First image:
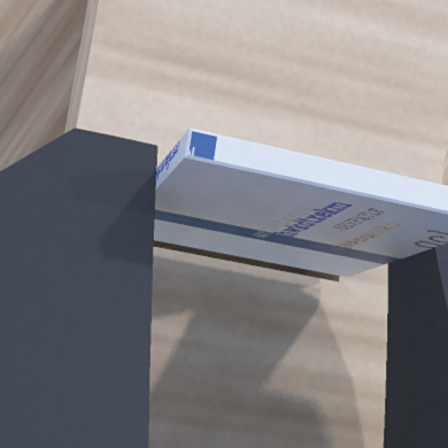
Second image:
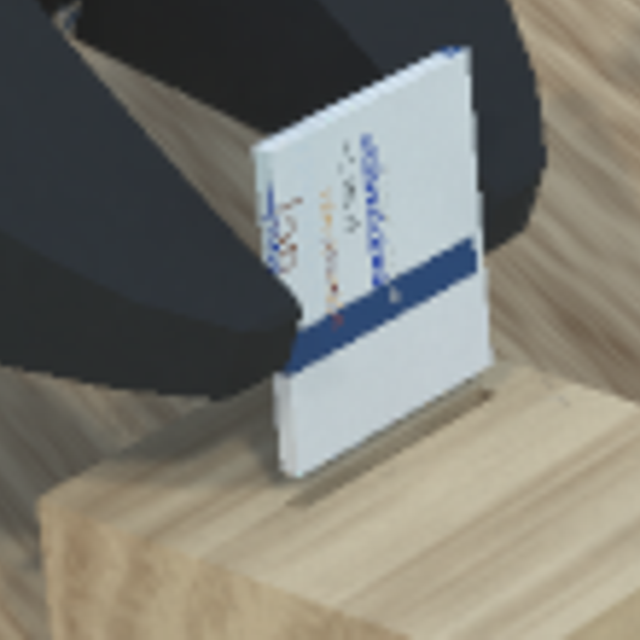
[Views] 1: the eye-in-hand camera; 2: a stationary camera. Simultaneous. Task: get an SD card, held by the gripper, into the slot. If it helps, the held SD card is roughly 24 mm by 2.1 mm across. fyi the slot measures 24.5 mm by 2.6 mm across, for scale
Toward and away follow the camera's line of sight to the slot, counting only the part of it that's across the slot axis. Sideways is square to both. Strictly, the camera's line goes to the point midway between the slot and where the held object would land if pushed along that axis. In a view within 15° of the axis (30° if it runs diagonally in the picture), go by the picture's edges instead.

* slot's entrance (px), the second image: (392, 447)
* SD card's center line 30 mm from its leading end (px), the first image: (341, 183)
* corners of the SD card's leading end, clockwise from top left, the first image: (120, 212), (349, 257), (347, 277), (116, 233)
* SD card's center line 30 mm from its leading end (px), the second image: (364, 116)
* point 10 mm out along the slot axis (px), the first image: (257, 232)
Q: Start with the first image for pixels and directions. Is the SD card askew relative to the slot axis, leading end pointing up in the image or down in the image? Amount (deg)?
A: 0 degrees
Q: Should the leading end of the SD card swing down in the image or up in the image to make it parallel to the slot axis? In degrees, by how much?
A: 0 degrees
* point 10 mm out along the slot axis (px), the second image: (383, 348)
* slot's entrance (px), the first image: (229, 248)
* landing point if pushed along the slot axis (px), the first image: (229, 250)
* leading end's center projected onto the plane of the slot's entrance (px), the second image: (391, 447)
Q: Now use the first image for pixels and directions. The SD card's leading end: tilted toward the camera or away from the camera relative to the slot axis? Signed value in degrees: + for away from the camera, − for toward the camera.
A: 0
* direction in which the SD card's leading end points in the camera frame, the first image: [-0.29, 0.12, 0.95]
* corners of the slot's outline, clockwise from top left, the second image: (281, 503), (478, 386), (498, 393), (302, 511)
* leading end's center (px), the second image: (388, 418)
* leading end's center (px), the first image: (237, 245)
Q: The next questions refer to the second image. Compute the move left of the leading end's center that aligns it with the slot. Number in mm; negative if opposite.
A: -0.1
